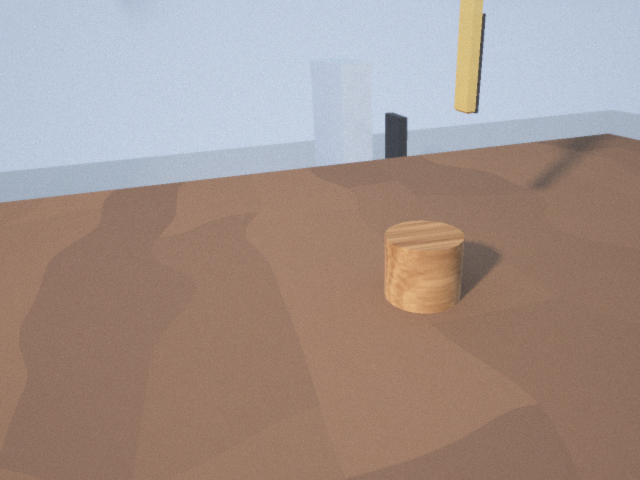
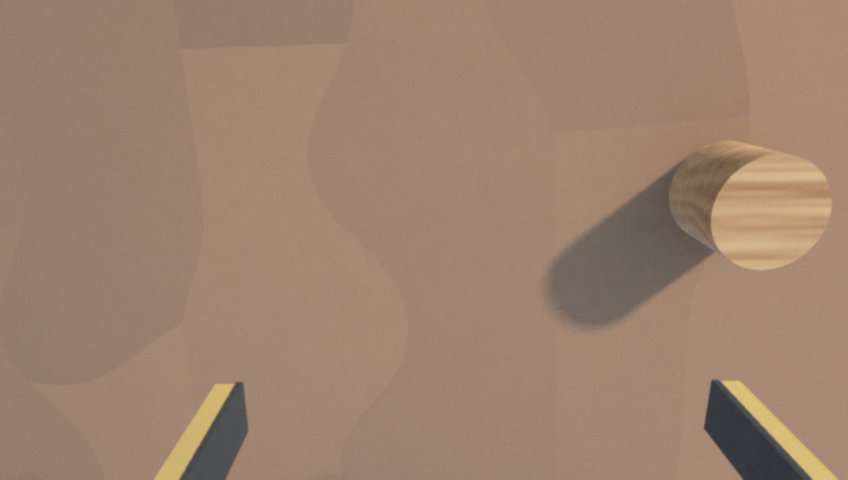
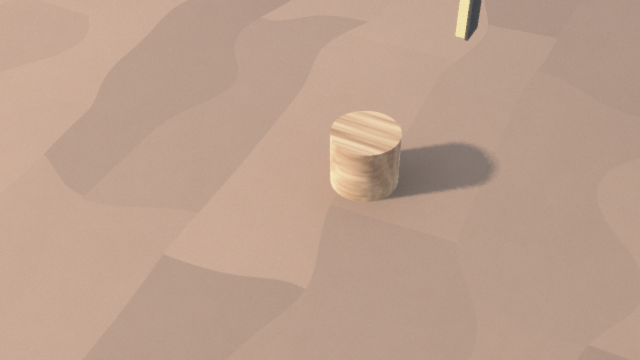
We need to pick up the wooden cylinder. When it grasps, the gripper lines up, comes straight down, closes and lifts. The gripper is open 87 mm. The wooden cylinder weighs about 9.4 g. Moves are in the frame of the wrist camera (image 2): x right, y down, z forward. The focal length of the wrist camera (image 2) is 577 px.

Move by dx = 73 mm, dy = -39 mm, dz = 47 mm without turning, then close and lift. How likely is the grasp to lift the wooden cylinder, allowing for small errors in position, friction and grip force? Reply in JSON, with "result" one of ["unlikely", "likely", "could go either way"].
{"result": "likely"}

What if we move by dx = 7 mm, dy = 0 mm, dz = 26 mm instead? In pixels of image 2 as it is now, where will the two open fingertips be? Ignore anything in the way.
(309, 374) and (680, 372)

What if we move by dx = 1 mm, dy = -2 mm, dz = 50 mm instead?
(305, 346) and (620, 344)
